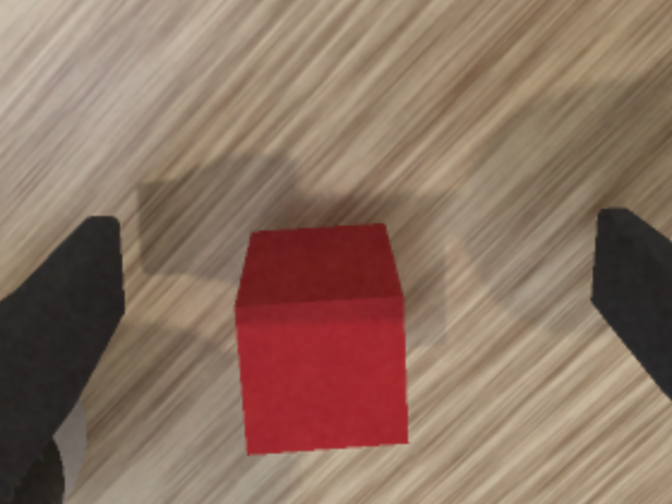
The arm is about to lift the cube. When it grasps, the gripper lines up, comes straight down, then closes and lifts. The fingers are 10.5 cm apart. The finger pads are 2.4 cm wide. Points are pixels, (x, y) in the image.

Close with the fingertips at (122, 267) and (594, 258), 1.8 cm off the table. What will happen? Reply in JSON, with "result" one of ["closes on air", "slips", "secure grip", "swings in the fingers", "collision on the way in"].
{"result": "secure grip"}
